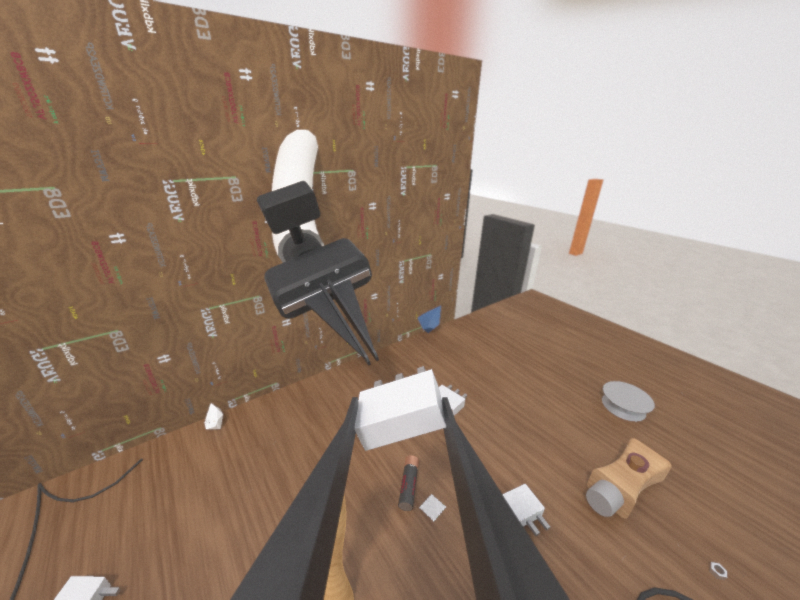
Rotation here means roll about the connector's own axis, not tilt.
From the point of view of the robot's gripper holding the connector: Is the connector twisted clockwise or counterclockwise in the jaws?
Counterclockwise
